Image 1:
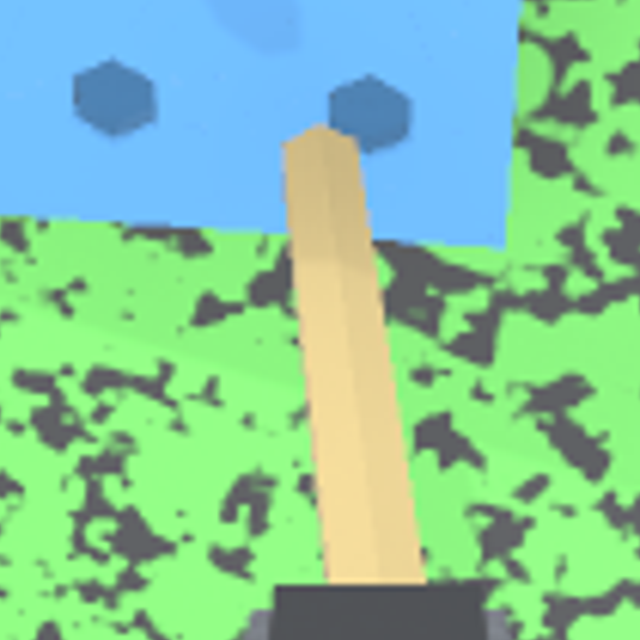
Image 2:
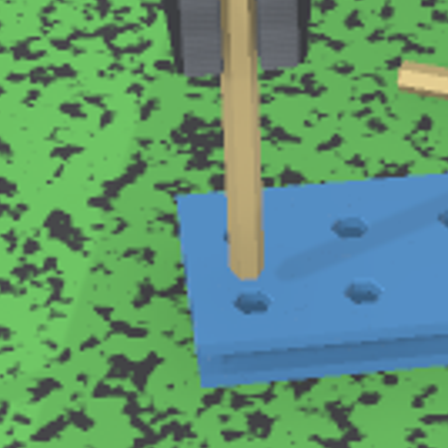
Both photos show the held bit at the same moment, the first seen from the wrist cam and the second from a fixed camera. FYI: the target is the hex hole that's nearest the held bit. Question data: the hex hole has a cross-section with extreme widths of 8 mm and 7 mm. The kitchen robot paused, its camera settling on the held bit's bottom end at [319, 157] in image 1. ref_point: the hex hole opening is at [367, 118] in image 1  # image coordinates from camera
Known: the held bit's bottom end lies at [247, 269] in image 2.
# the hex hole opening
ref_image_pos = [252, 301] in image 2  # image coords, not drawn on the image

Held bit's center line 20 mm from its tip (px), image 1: [338, 304]
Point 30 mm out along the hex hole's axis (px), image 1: [334, 338]
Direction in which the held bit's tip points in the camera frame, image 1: [-0.10, -0.47, 0.88]
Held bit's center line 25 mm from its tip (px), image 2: [243, 186]
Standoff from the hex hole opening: 5.6 mm
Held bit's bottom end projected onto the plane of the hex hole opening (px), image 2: [248, 290]
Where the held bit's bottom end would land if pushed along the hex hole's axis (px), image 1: [325, 120]

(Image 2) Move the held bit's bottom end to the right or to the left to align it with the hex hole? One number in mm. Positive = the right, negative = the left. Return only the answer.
0.8

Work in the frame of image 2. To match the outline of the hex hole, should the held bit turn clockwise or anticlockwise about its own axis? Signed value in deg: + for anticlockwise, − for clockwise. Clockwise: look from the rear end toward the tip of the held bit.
-1.4

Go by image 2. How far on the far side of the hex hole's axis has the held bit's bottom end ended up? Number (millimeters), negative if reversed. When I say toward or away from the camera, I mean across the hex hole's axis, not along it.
3.6

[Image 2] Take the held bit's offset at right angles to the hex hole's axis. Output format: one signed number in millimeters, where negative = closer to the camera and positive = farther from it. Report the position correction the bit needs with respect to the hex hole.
-3.6

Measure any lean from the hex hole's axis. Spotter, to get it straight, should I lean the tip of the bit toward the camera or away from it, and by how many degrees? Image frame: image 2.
Toward the camera, 9.9°
